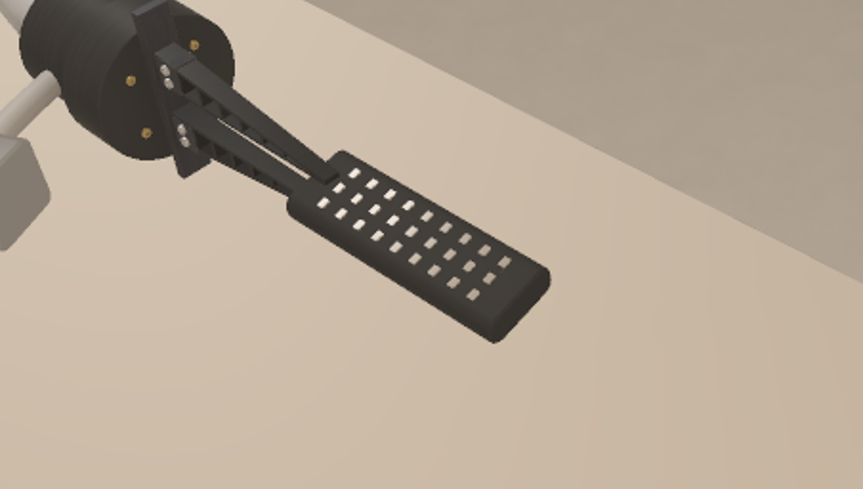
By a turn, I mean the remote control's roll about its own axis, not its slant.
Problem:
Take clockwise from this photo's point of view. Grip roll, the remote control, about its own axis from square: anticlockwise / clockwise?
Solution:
anticlockwise
